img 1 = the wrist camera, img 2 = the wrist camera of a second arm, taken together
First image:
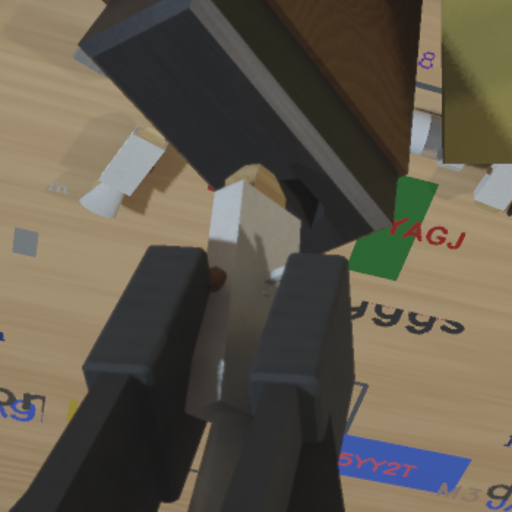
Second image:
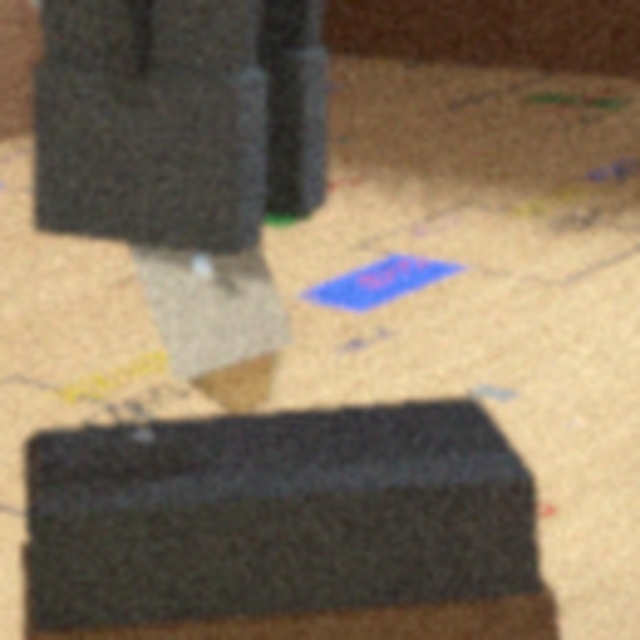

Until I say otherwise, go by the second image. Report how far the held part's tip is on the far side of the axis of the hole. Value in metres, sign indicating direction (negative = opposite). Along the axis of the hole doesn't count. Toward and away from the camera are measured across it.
-0.001

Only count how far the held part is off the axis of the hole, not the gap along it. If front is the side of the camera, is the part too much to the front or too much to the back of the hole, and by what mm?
Too much to the front, 1 mm.
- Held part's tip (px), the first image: (262,171)
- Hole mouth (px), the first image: (301,199)
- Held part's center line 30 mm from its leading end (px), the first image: (242,395)
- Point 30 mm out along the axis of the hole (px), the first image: (258,380)
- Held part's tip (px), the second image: (251,406)
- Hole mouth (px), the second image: (147,455)
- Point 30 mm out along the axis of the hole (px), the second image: (124,171)
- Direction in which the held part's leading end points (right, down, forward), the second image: [0.34, 0.93, 0.12]
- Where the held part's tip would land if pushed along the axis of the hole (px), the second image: (254,453)
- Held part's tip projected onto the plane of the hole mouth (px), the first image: (269,147)
